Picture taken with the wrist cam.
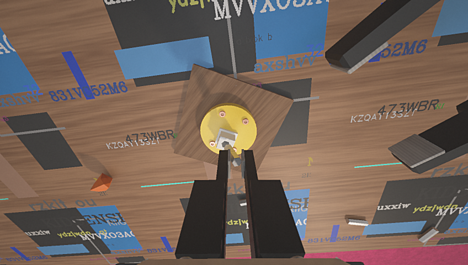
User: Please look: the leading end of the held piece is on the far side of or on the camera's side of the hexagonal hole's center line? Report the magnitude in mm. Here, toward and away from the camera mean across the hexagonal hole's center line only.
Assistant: camera's side, 0.7 mm
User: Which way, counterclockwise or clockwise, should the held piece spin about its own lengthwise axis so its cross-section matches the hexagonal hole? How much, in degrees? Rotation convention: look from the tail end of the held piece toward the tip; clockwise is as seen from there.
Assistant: Can't tell exactly from this view: probably between 25.0° clockwise and 8.0° counterclockwise. I'd look again from closer, or from another side.
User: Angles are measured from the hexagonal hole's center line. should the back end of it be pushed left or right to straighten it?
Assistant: left
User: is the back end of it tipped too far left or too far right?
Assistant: right
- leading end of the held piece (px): (228, 147)
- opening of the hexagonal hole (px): (225, 144)
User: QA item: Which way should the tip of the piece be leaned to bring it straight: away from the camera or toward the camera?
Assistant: The tip should be leaned 10.9° toward the camera.
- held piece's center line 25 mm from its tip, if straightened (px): (226, 164)
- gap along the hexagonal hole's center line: 6.7 mm
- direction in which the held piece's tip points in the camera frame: [-0.27, -0.29, 0.92]
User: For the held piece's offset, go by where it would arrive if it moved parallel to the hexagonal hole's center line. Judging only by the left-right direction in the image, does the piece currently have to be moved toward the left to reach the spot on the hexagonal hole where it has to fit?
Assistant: Yes
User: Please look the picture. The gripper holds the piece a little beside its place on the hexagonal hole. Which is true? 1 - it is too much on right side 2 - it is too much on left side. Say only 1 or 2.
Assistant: 1
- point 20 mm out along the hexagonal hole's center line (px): (224, 156)
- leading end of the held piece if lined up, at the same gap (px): (225, 148)
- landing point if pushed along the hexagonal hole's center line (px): (228, 144)
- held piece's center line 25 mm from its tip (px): (235, 159)
